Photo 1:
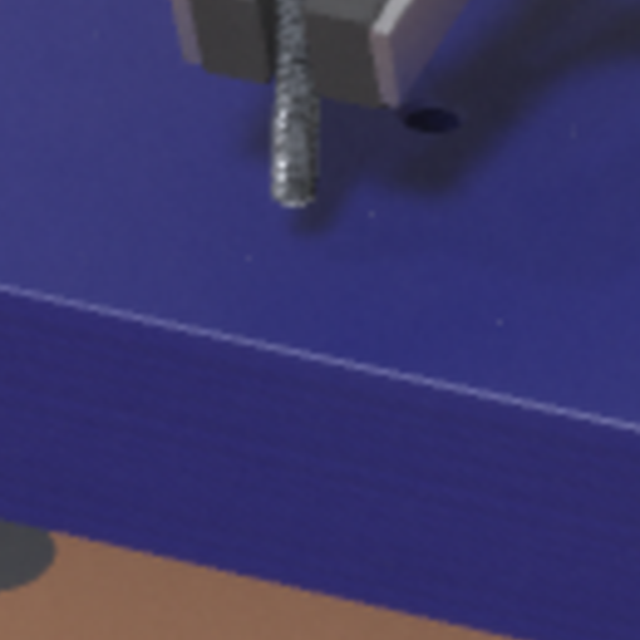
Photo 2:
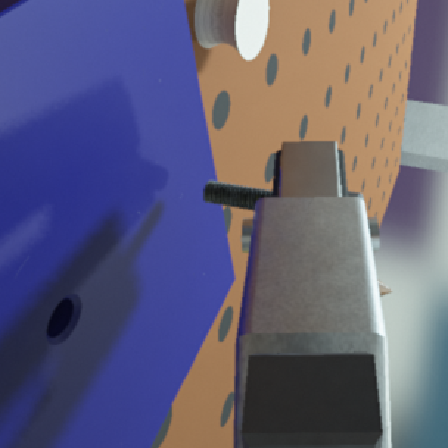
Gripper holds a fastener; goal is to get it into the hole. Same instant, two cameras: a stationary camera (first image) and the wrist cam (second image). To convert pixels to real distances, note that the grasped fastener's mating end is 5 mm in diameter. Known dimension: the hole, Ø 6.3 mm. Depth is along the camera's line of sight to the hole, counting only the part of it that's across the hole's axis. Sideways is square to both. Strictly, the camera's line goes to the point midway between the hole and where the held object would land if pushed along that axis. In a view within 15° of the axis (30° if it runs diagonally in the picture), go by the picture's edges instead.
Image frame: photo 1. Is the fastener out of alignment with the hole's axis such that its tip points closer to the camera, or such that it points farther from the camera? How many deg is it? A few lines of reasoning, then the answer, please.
Tip at (293, 195)
20 mm back along its center line: (299, 36)
If it were straight, that would be at (296, 33)
The difference has a component of 3.1 px closer to the camera
At about 4.52 px/mm, that's 3.1 / 4.52 = 0.7 mm
Its back end leans asin(0.7 / 20) = 2° that way, so its tip points farther from the camera
=> farther, 2 degrees
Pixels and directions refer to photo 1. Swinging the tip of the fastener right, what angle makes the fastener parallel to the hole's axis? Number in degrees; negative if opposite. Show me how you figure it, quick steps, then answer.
Tip at (293, 195)
20 mm back along its center line: (299, 36)
If it were straight, that would be at (296, 33)
The difference has a component of 3.4 px right
At about 9.31 px/mm, that's 3.4 / 9.31 = 0.4 mm
Its back end leans asin(0.4 / 20) = 1° that way, so its tip points left
=> +1
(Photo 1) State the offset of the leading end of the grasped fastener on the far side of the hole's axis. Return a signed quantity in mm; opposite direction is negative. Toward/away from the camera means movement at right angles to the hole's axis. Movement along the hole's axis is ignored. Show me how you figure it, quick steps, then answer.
Photo 1: tip at (293, 195), hole at (432, 115)
Photo 2: tip at (207, 191), hole at (64, 319)
Let g be the gap along the axis, d the offset away from photo 1's camera, and s the offset to the right in photo 1
s ≈ -15.3 mm
In photo 1 it looks -9.0 mm out along the axis: 0.87 g + 0.49 d + 0.01 s = -9.0
In photo 2 it looks -31.3 mm across the axis (down is positive): 1.0 d - 0.06 s = -31.3
Solving: g = 8.0 mm, d = -32.2 mm
=> -32.2
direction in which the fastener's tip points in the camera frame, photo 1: [-0.07, 0.92, 0.39]
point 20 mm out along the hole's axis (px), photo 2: (170, 352)
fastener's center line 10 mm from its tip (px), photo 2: (250, 198)
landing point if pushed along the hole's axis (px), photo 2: (174, 183)
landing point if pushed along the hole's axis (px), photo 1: (292, 259)
